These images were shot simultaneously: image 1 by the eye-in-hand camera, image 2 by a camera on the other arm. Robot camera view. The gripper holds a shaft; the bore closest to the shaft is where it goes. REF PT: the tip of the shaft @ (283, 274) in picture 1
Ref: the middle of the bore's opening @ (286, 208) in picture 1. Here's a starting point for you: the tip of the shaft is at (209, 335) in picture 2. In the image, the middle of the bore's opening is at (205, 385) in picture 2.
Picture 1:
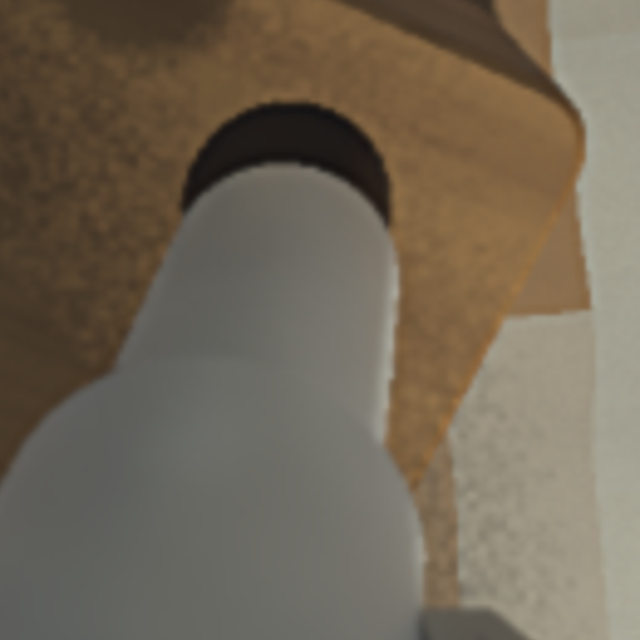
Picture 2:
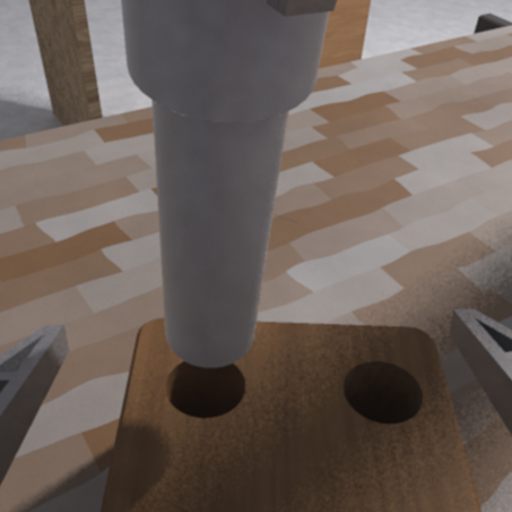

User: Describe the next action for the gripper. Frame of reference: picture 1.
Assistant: Swing the shaft's back end 8° right and 3° farther from the camera, pivoting on its tip. Shift the shaft 0.18 cm right. Then guide it straight in.
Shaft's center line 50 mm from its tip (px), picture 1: (224, 495)
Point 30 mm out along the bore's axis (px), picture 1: (316, 305)
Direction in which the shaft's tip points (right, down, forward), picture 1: [0.13, -0.45, 0.89]
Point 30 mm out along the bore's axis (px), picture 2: (202, 291)
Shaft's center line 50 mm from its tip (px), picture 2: (219, 136)
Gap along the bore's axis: 1.86 cm
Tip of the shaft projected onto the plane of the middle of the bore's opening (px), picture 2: (211, 389)
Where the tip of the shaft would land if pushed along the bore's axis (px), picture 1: (268, 216)
